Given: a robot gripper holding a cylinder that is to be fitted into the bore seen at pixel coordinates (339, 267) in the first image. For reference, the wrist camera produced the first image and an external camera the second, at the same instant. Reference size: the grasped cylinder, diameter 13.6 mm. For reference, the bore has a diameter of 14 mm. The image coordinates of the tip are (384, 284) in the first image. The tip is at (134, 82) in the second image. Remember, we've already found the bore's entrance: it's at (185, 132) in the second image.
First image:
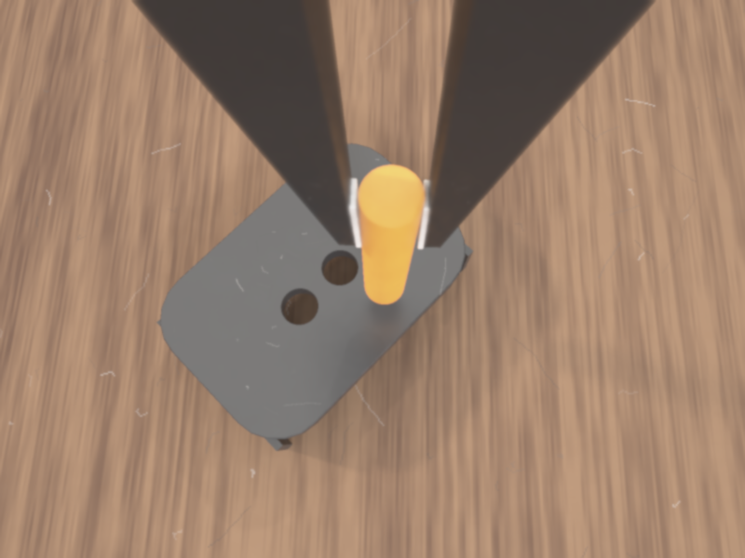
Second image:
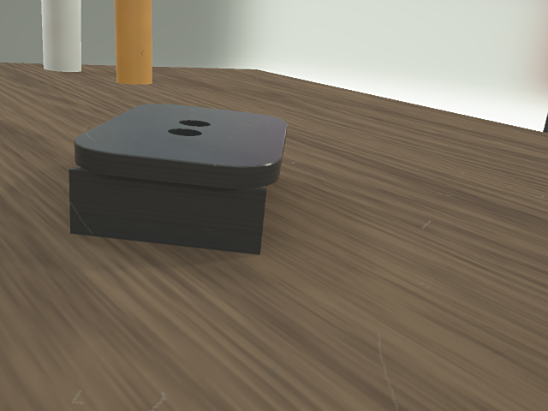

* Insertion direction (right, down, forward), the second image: [-0.10, 0.94, 0.33]
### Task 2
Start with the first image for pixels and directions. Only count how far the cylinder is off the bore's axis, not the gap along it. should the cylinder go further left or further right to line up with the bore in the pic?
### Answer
further left
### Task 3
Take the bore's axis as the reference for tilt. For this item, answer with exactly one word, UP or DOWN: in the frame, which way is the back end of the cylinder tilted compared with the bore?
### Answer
DOWN
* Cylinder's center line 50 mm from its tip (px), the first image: (387, 242)
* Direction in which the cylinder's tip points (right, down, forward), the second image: [-0.06, 0.95, 0.32]
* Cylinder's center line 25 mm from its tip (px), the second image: (133, 15)
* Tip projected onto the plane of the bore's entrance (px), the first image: (384, 297)
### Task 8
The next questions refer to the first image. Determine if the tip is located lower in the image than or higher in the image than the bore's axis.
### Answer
Lower
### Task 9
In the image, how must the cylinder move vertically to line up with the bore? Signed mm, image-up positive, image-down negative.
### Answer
+11.5 mm
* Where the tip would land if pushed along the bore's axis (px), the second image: (133, 128)
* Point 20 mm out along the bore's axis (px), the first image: (335, 251)
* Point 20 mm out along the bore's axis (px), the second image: (187, 82)
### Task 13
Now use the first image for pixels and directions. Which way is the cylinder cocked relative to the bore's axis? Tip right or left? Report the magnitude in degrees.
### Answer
Left, 1°
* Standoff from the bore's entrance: 0.0183 m
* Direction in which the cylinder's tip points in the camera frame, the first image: [-0.01, 0.23, 0.97]
